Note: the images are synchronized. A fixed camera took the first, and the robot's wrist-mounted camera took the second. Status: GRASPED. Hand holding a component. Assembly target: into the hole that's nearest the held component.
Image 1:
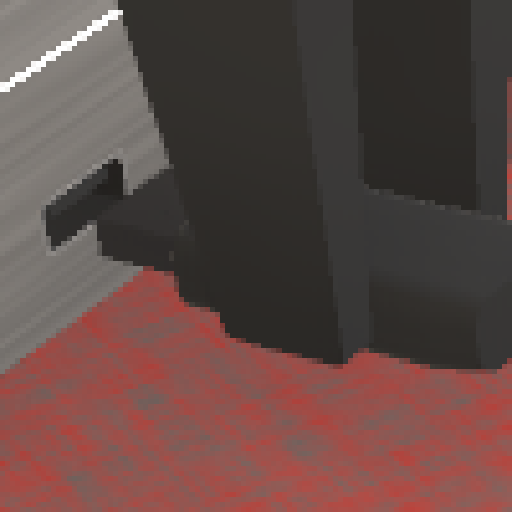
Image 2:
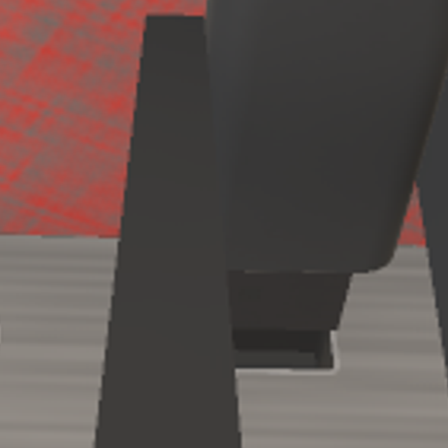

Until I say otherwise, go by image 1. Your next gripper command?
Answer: It's lined up and straight, so guide it straight in.
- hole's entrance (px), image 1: (85, 202)
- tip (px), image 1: (133, 211)
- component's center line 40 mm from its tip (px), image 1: (456, 290)
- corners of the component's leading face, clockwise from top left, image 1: (92, 218), (166, 165), (172, 204), (99, 257)
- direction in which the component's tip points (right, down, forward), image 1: [-0.81, -0.22, 0.54]
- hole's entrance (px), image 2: (264, 344)
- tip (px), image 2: (269, 309)
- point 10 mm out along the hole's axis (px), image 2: (277, 282)
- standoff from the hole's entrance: 6.1 mm
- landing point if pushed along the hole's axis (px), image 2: (262, 346)
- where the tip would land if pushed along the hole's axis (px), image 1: (86, 200)
